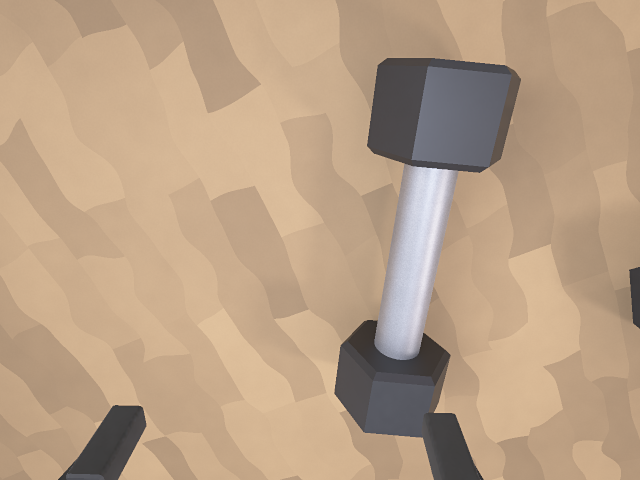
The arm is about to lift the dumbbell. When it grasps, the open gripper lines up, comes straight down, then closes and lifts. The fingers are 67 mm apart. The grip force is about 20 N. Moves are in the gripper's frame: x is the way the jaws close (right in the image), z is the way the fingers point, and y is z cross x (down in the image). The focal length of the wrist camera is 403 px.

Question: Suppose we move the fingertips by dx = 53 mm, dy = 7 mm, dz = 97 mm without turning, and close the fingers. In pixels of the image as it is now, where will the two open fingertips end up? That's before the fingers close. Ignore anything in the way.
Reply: (346, 272) and (489, 274)

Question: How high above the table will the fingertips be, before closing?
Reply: 35 mm

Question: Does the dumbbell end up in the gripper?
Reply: No
